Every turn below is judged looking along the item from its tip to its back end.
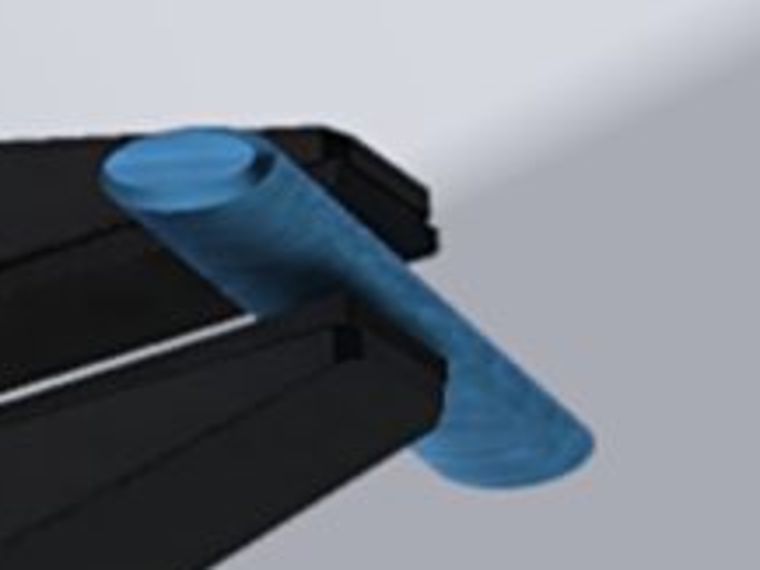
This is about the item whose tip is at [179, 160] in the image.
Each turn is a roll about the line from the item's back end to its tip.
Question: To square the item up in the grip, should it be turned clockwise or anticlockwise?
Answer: Anticlockwise
